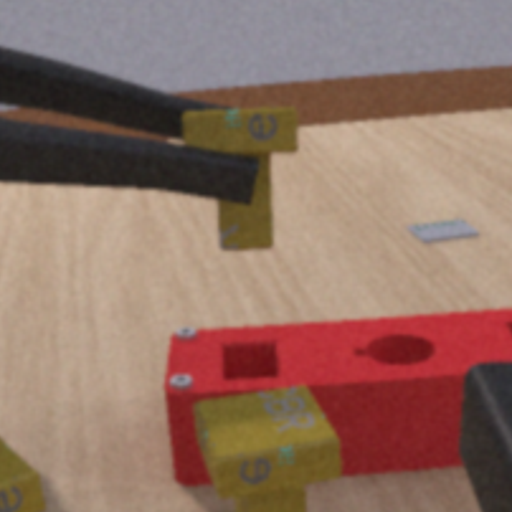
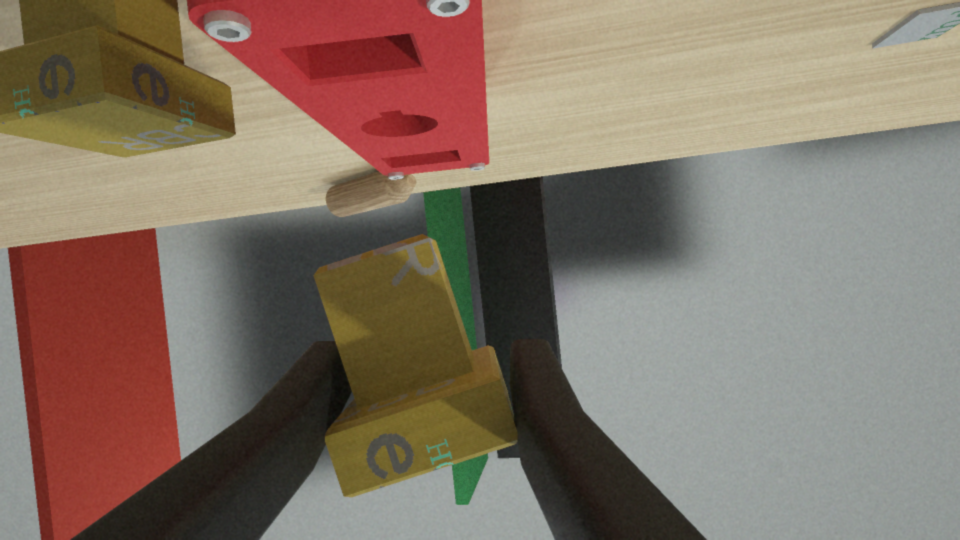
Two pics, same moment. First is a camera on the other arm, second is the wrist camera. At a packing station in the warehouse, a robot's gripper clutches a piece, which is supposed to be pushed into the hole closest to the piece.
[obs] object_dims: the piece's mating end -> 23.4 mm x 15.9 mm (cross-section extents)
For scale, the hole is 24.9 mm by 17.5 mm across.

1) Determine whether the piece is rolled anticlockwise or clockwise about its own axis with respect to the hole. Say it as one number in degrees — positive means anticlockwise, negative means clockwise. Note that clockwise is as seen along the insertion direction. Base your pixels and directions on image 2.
-2

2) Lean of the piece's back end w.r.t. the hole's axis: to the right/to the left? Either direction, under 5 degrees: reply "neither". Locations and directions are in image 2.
right

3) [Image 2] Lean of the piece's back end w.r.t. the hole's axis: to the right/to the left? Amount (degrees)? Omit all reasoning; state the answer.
right, 12 degrees

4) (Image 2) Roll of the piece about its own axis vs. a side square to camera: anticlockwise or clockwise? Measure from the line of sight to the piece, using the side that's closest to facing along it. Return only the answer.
anticlockwise

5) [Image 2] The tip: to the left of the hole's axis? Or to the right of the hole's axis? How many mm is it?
right, 0.4 mm
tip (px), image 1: (247, 245)
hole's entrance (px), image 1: (250, 359)
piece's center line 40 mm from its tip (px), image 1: (242, 114)
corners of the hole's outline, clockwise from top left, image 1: (223, 344), (275, 341), (279, 375), (222, 378)
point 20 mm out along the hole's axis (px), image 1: (246, 302)
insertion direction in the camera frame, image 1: [0.05, 0.95, 0.32]
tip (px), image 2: (377, 251)
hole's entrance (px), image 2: (355, 62)
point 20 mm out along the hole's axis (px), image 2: (365, 160)
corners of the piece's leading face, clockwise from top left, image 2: (319, 267), (422, 233), (428, 237), (338, 266)
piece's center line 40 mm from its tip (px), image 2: (437, 432)
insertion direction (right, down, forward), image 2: [-0.10, -0.99, -0.01]
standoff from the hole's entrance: 38.6 mm
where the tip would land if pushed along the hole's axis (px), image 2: (357, 65)
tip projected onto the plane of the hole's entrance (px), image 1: (255, 359)
